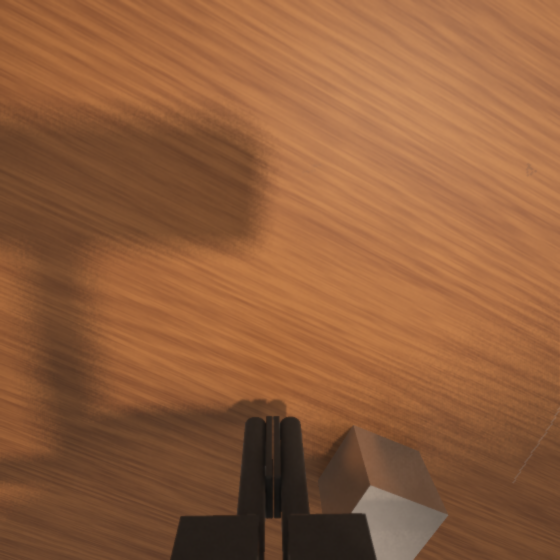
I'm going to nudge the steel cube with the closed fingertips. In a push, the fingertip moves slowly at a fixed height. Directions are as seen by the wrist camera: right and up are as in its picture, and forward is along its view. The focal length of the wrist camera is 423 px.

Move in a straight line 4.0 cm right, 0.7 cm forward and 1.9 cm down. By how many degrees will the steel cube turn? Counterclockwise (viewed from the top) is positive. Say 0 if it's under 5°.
-56

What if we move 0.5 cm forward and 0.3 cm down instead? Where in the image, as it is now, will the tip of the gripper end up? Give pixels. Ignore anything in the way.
[273, 439]

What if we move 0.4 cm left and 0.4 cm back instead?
[259, 438]
